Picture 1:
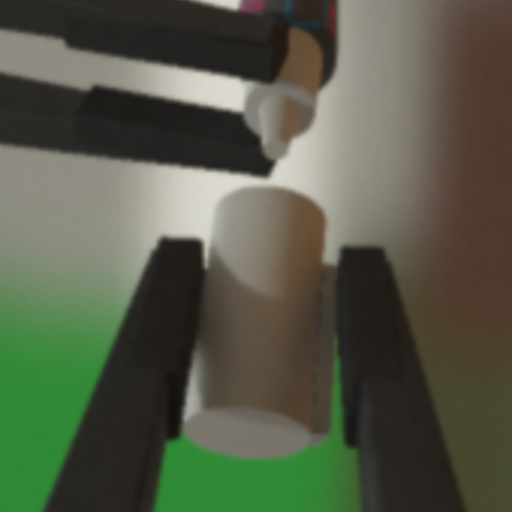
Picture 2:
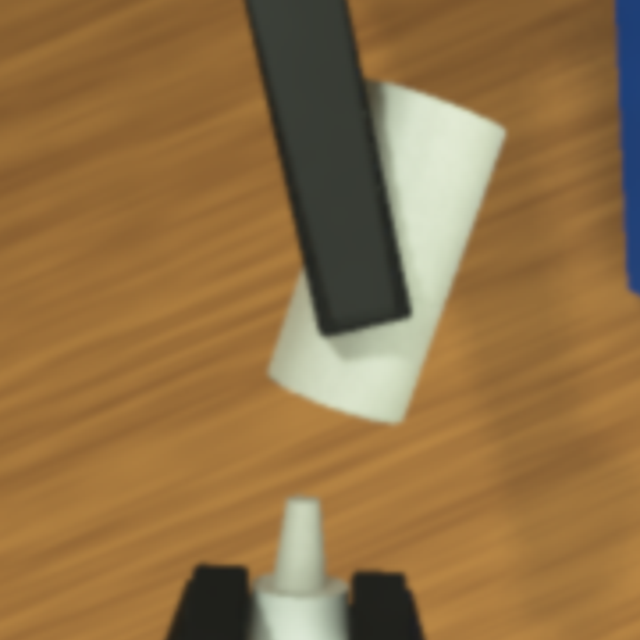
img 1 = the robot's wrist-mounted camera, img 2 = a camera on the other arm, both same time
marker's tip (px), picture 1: [276, 150]
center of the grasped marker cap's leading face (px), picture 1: [270, 216]
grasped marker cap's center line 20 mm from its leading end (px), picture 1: [257, 338]
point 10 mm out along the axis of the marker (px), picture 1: [272, 191]
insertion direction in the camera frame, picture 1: [0.02, -0.65, 0.76]
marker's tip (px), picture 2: [303, 499]
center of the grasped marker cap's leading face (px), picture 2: [334, 397]
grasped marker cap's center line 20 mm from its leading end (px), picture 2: [392, 228]
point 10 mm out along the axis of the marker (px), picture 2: [307, 413]
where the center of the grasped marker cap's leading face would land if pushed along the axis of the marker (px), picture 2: [329, 500]
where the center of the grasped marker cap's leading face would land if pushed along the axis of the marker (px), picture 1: [274, 166]

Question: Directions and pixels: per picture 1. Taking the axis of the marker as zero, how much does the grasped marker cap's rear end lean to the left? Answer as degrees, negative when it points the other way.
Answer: 1

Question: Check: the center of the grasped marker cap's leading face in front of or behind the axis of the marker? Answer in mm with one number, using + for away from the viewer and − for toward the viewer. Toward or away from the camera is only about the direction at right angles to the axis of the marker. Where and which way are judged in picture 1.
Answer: 3

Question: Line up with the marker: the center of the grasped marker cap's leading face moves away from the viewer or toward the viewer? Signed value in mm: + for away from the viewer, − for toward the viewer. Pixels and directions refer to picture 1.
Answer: -3

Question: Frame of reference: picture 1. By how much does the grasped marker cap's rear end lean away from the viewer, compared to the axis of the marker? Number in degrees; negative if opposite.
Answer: 16

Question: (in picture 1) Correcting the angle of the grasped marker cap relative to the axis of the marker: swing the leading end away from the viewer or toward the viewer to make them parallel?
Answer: away
